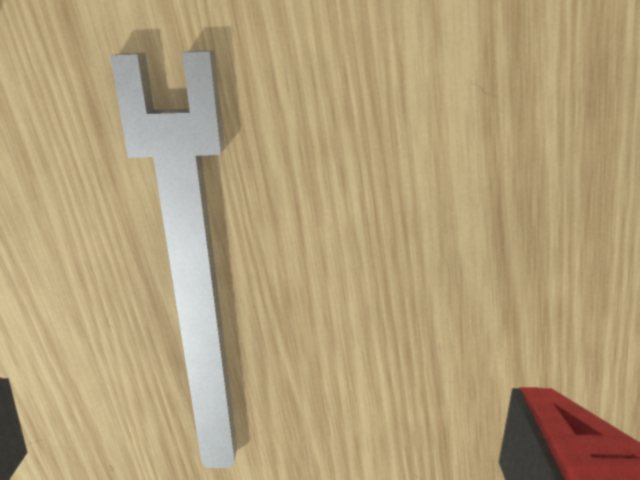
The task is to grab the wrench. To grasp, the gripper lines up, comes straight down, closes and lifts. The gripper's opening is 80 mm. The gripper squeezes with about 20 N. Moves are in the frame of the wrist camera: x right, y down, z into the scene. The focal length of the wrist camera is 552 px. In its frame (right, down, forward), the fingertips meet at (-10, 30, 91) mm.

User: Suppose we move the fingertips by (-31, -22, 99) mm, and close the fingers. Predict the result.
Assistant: It's held firmly, and lifts cleanly.

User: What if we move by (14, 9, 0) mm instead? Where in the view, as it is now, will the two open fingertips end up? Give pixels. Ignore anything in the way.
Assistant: (106, 468) and (591, 478)
